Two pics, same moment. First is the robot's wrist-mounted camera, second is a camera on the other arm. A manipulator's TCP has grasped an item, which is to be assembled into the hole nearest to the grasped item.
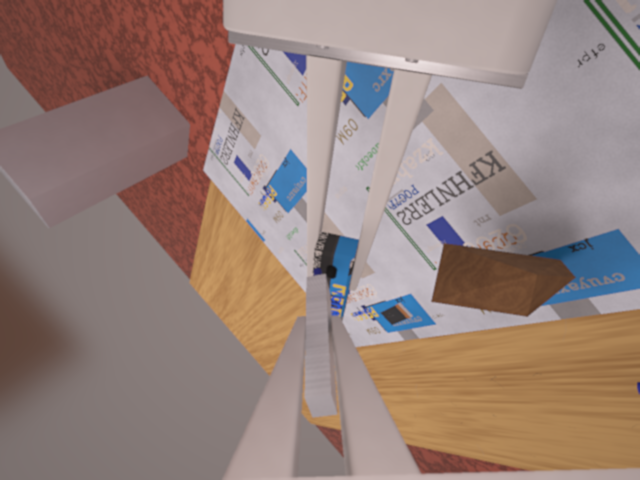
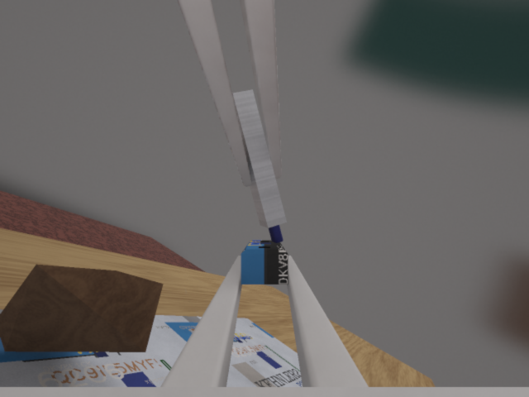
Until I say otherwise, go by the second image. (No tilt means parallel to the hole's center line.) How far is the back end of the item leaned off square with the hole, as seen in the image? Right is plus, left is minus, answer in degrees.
-14°

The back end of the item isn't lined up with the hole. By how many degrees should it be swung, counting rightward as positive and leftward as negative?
+14°

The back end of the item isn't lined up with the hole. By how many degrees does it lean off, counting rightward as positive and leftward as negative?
-14°

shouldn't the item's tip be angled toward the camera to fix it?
yes

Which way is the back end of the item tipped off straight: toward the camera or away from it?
The back end is tipped toward the camera.

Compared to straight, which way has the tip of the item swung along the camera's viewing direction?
Away from the camera

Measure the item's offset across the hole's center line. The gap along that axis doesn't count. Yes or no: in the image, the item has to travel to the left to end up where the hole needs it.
Yes

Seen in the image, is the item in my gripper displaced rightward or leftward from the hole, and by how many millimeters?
Rightward, 6.7 mm

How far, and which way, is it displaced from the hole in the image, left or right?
6.7 mm right
